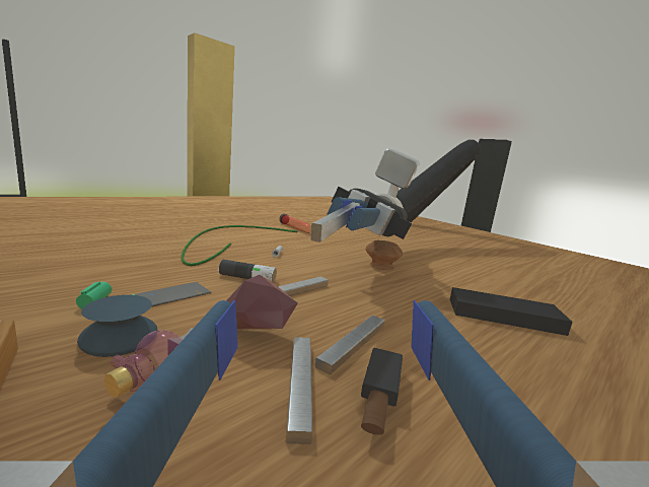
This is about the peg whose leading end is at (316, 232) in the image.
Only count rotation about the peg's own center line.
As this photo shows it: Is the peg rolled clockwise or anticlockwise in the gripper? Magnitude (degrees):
18° anticlockwise

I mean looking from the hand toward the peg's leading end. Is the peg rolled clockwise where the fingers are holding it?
Yes
